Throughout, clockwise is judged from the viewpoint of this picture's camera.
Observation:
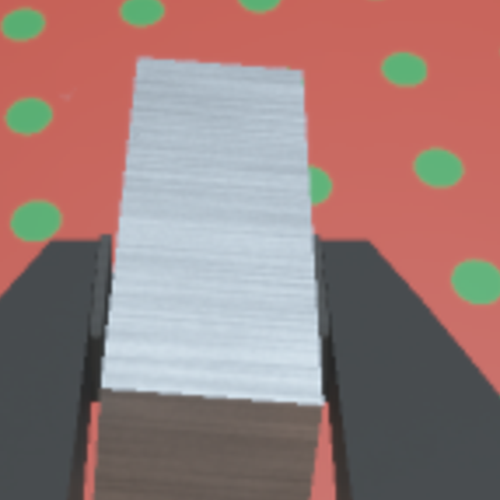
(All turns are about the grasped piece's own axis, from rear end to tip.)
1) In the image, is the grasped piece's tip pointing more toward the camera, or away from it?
away
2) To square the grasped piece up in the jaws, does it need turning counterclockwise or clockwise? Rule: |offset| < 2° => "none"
counterclockwise
